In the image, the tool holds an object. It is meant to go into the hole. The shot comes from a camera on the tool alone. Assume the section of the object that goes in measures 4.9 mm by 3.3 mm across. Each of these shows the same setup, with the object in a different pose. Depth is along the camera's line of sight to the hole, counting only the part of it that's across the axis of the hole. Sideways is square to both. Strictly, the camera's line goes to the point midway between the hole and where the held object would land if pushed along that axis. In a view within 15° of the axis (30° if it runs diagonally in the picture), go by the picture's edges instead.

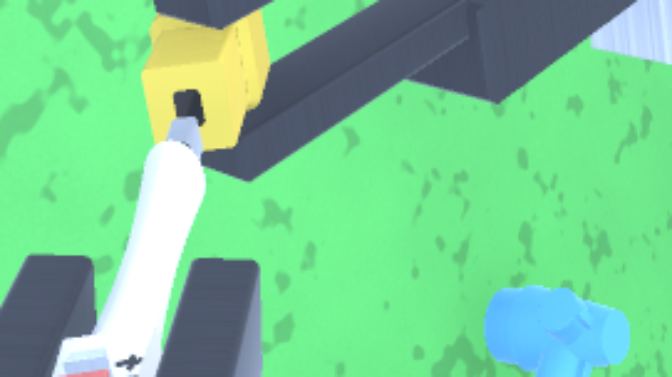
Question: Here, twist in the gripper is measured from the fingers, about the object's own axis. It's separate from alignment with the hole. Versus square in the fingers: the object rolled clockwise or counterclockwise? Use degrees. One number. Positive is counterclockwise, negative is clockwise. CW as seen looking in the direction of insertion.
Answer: 9.9
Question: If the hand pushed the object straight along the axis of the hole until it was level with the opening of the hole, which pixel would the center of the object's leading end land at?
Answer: (191, 123)

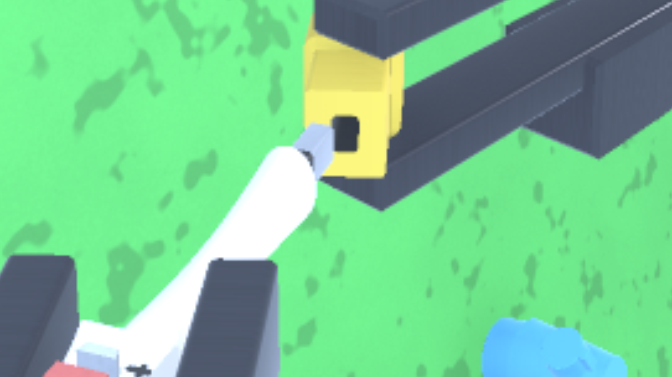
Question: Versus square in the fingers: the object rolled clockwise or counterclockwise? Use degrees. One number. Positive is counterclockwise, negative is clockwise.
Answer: 0.1
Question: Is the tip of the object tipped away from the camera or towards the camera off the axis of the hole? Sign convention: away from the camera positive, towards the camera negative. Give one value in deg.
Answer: -3.2
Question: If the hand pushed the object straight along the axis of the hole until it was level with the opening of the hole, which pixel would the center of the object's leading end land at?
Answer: (325, 121)

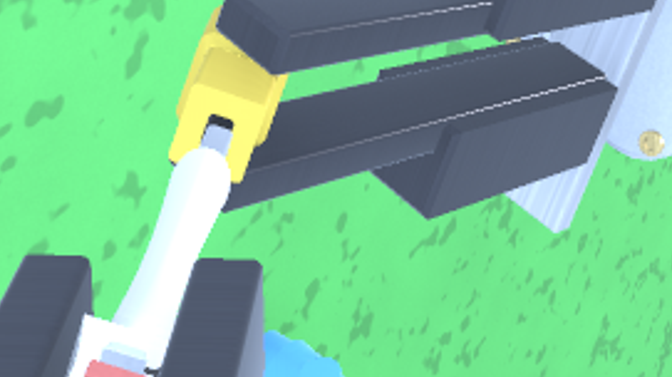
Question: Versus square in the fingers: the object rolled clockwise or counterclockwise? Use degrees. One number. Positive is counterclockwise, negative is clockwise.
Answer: -17.5
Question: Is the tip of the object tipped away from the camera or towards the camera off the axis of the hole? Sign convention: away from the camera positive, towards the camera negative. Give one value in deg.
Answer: 0.6
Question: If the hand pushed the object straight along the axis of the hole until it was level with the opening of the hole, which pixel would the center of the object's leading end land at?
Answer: (230, 106)

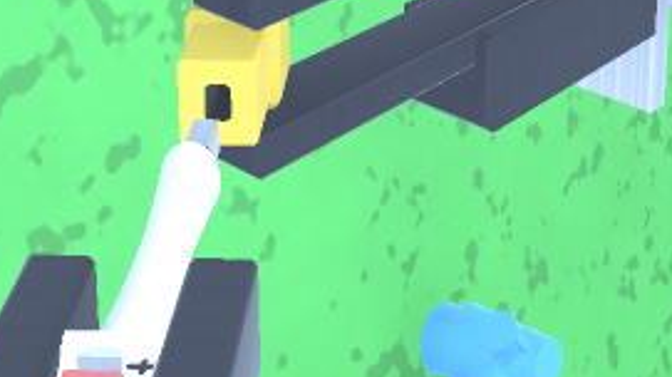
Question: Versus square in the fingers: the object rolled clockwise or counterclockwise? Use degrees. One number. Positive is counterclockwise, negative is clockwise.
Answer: 0.0
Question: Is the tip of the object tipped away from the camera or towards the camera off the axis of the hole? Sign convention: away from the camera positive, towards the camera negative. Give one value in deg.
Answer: 0.0
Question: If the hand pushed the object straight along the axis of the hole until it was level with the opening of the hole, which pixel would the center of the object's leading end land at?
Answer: (217, 102)

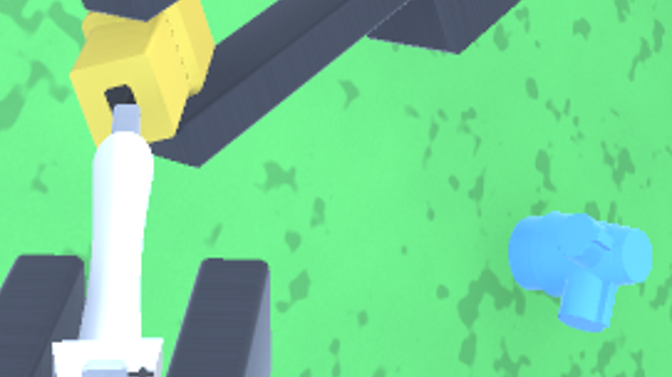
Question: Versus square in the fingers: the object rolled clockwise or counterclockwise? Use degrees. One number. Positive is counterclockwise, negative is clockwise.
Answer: -4.9
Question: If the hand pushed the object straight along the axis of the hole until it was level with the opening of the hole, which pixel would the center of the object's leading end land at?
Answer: (129, 112)

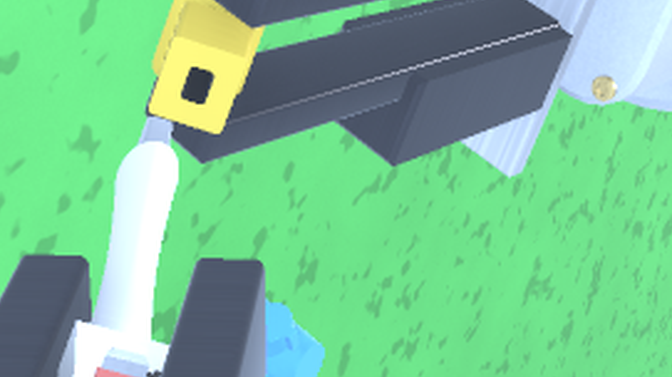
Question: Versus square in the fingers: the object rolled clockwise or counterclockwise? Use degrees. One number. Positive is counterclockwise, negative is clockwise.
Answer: -20.8
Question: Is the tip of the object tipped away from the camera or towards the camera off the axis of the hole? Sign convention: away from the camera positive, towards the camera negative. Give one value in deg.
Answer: 1.9
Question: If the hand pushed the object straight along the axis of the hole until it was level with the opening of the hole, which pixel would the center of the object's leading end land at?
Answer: (170, 84)

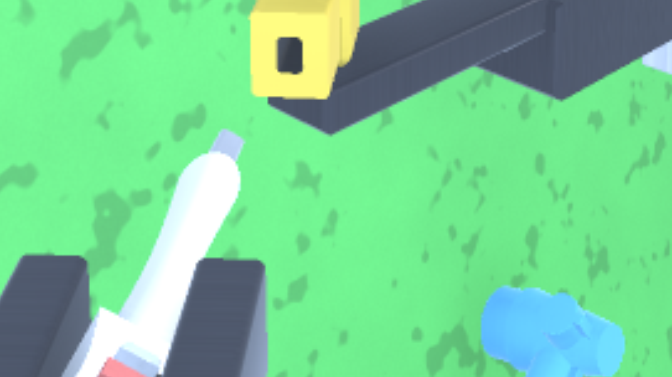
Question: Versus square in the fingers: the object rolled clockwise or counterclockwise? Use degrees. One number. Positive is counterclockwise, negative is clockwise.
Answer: -28.7
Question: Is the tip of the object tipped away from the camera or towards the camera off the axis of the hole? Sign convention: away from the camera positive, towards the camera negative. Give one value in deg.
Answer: 2.0
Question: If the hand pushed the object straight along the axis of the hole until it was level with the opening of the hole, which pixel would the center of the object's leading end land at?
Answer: (242, 106)

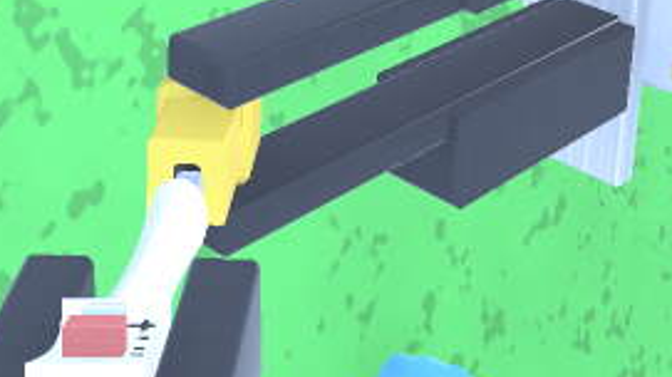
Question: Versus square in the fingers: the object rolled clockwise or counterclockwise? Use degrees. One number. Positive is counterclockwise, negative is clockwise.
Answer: 0.2
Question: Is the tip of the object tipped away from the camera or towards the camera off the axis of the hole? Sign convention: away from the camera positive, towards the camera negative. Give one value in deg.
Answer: 11.6
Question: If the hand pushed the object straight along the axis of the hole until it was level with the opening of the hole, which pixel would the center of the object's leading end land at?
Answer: (199, 165)
